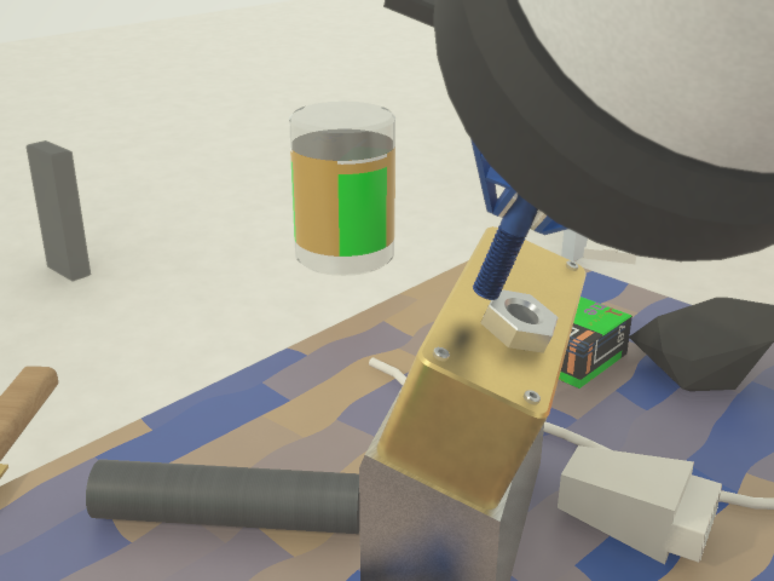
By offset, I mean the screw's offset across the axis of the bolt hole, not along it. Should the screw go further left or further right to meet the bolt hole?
right
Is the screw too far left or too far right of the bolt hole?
left
